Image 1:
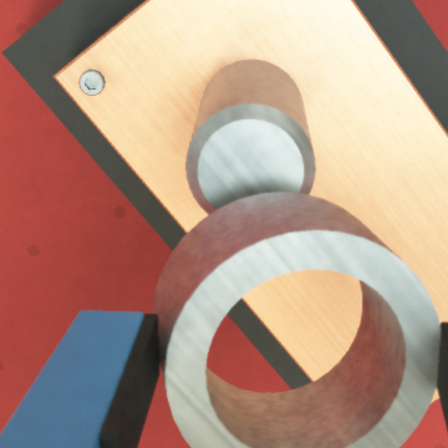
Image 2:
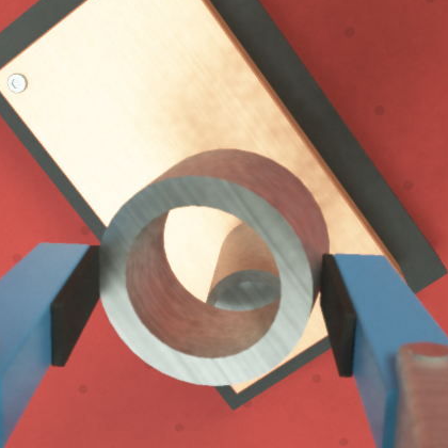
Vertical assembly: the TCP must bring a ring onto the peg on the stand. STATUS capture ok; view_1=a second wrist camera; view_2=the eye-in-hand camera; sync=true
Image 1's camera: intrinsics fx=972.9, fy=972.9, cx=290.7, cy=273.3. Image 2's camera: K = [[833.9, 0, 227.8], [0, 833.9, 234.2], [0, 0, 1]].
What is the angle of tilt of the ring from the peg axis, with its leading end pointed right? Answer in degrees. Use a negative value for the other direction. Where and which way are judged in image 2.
9.7
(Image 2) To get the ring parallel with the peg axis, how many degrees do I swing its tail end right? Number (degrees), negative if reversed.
9.7
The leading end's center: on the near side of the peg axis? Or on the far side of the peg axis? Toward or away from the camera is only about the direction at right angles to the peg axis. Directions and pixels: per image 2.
near side
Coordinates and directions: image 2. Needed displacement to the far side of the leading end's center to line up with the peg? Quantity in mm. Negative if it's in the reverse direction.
18.3
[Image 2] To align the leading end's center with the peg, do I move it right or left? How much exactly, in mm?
right, 6.3 mm
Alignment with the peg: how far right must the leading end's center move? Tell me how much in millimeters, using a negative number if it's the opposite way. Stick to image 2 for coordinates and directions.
6.3
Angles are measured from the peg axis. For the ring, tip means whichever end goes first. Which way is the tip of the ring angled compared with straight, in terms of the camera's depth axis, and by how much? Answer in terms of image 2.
Toward the camera, 4.4°
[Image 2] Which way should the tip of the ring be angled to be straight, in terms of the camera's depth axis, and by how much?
Away from the camera, 4.4°
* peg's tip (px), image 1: (250, 171)
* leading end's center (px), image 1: (276, 311)
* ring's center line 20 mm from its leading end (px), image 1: (305, 363)
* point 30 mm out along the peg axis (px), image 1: (249, 235)
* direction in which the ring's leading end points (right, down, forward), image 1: [-0.21, -0.31, 0.93]
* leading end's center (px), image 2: (232, 244)
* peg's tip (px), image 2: (251, 319)
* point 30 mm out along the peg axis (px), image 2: (244, 380)
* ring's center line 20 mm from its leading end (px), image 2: (203, 282)
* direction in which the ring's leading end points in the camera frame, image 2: [0.24, -0.30, 0.92]
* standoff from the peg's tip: 10.7 mm
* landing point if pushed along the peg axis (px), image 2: (235, 230)
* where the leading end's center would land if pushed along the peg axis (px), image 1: (275, 284)
